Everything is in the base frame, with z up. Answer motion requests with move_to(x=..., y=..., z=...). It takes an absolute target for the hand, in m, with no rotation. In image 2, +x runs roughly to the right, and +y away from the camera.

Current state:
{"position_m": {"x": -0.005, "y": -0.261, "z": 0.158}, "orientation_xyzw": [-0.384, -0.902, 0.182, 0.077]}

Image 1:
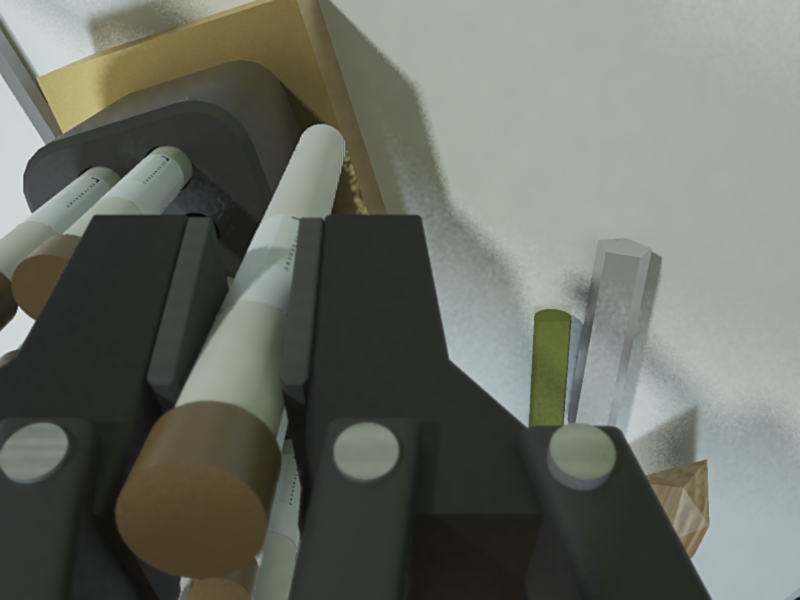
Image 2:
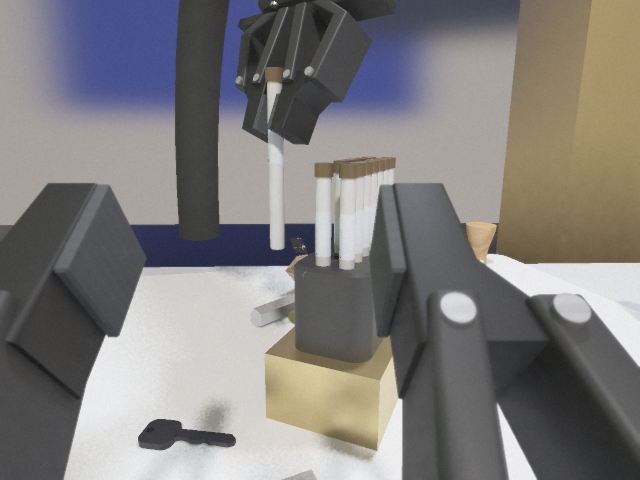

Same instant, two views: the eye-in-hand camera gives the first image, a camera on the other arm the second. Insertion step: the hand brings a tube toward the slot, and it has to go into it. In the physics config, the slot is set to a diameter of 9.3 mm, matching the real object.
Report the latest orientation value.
[-0.384, -0.902, 0.182, 0.077]
